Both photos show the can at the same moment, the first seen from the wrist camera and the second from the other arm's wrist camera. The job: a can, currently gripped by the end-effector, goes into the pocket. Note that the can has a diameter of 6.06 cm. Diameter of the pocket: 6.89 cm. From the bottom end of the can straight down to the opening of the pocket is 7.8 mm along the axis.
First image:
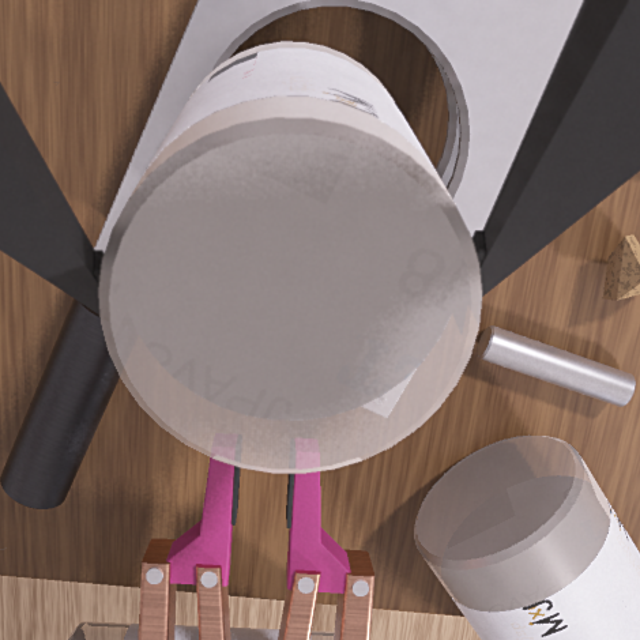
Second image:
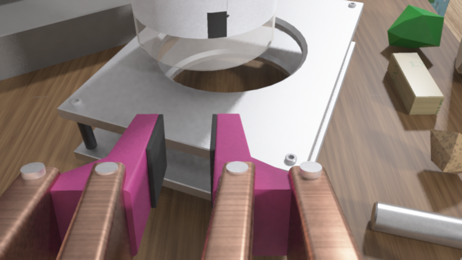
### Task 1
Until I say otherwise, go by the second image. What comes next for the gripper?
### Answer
Move the can 10.5 mm right and 3.6 mm away from the camera. Then slide it straight in.
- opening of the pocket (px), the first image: (331, 143)
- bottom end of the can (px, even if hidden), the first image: (290, 162)
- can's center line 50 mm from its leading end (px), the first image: (290, 217)
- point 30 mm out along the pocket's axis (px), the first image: (332, 170)
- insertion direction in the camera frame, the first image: [0.04, -0.39, 0.92]
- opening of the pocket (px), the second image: (229, 45)
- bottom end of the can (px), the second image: (206, 35)
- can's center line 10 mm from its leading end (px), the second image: (205, 14)
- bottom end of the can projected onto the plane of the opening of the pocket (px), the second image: (207, 50)
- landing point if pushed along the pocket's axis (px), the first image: (291, 155)
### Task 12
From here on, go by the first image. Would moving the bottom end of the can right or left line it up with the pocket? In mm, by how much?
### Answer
right, 10.6 mm
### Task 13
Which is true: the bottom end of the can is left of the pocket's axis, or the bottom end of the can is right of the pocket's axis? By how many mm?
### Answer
left, 10.6 mm
